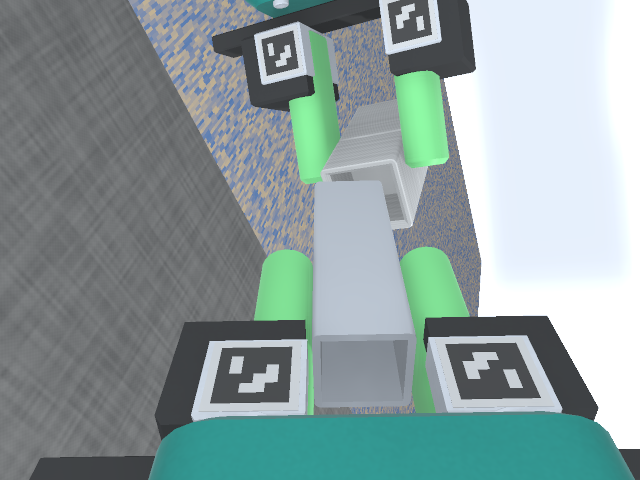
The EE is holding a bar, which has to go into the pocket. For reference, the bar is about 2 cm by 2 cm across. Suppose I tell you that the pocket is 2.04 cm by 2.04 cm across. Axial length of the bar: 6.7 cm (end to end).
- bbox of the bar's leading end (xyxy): [314, 180, 382, 239]
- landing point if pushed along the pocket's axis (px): (358, 188)
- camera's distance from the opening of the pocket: 17.7 cm
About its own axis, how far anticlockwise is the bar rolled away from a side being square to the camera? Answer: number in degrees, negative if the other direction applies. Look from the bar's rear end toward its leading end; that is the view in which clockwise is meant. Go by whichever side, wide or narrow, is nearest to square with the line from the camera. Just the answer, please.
-5
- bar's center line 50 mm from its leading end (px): (358, 316)
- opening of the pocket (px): (366, 199)
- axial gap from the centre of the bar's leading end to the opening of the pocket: 13.7 mm
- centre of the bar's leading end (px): (348, 210)
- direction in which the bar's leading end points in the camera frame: [0.00, -0.53, 0.85]
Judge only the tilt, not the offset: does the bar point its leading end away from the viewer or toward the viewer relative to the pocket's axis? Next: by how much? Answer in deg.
away, 10°
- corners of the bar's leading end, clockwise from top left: (314, 181), (382, 180), (379, 237), (316, 239)
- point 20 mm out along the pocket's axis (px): (352, 234)
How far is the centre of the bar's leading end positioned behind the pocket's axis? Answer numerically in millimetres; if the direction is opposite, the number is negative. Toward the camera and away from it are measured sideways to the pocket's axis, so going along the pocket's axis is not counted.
-2.8
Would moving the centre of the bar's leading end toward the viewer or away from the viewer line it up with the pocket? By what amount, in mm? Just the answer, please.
away, 2.8 mm
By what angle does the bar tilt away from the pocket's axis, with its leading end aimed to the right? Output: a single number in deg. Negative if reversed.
-14
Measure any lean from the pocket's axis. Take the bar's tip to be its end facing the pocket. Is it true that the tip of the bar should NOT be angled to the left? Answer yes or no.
yes
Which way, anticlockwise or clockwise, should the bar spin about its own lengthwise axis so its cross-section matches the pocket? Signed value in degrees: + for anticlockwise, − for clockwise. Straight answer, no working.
16
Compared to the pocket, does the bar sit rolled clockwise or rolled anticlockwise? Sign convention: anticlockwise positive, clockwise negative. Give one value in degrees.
-16
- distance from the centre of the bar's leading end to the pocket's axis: 4.9 mm
